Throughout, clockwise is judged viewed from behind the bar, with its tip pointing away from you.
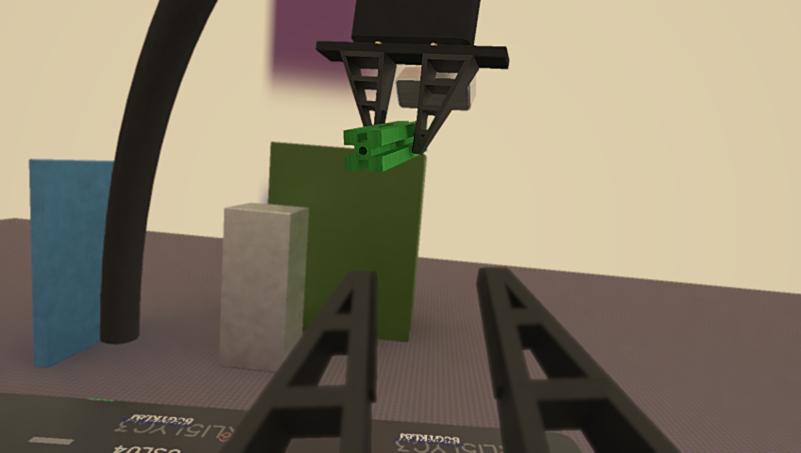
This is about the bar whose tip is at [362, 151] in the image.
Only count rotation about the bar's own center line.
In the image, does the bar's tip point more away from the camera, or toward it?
toward
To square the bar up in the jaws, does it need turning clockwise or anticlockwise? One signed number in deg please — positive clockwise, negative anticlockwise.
-5
